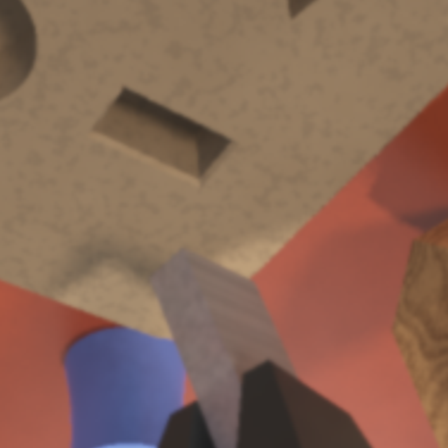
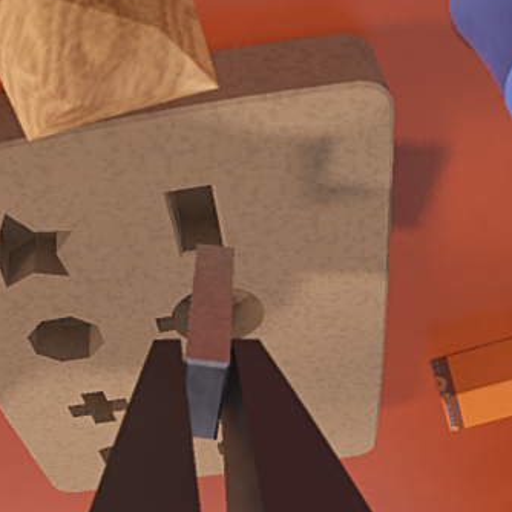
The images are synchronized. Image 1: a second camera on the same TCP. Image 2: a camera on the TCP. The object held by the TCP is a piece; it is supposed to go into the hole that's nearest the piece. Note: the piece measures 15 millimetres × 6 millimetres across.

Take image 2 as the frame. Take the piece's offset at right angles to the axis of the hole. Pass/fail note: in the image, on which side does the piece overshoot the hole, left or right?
Right
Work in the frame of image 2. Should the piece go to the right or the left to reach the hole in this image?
The left
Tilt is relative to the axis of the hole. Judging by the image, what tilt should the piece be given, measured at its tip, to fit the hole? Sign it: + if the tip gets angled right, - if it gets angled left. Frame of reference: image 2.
-6°
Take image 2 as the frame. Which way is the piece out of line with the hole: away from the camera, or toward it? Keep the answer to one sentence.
It is out of line toward the camera.
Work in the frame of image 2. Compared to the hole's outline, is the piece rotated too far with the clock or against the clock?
with
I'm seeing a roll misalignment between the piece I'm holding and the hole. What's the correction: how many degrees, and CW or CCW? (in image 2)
14° CCW
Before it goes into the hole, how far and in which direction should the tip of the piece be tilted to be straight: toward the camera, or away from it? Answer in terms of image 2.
16° toward the camera
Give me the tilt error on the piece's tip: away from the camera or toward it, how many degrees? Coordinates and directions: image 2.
Away from the camera, 16°
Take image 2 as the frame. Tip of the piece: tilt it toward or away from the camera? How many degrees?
Toward, 16°
